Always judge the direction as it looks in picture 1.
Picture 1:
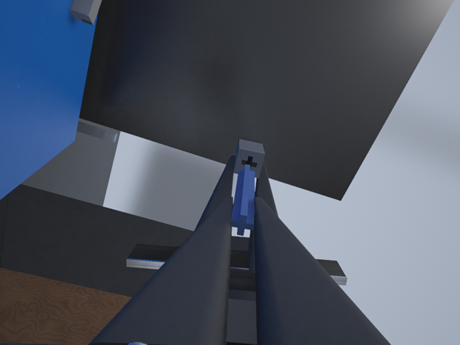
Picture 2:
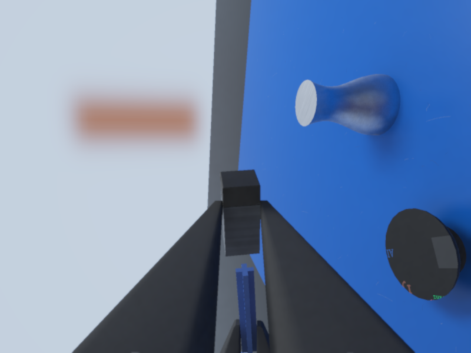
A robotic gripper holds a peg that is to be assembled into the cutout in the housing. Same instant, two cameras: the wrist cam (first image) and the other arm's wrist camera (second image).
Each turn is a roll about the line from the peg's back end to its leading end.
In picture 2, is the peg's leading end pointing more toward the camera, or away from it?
Toward
